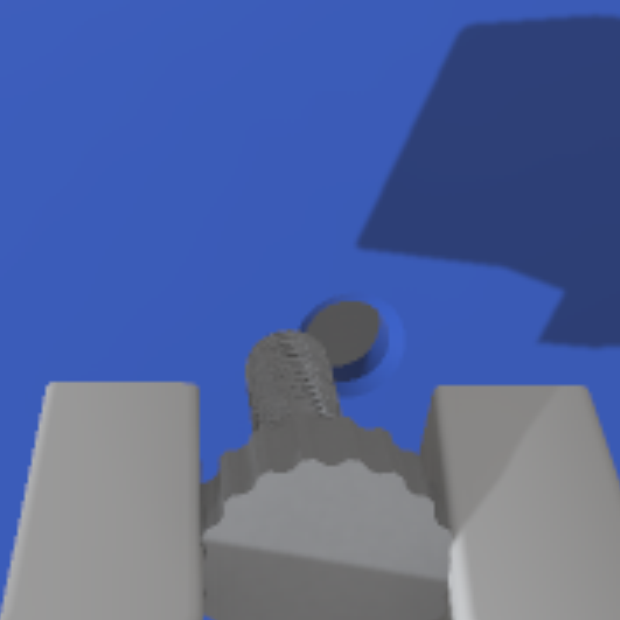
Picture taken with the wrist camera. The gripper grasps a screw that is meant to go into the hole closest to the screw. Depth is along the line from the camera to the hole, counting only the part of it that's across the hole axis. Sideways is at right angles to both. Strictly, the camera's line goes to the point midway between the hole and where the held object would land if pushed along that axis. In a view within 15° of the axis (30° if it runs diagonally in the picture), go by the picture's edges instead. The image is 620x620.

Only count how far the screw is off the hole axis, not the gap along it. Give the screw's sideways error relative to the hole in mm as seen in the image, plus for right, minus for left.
-4.7 mm
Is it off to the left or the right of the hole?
left
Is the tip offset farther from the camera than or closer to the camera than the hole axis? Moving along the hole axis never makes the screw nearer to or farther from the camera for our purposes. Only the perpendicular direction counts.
closer
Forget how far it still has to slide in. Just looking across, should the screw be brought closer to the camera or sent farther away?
farther away
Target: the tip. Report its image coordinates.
(287, 367)
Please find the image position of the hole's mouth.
(349, 346)
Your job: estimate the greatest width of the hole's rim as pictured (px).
88 px
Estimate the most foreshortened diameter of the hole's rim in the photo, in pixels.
78 px
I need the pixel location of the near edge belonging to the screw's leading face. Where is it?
(268, 333)
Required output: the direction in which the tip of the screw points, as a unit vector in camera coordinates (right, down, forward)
[0.05, -0.45, 0.89]
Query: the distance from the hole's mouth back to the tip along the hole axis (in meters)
0.0140 m
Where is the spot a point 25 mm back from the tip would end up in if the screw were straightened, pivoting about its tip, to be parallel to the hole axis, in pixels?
(371, 533)
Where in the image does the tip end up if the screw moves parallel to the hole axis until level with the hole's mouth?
(251, 297)
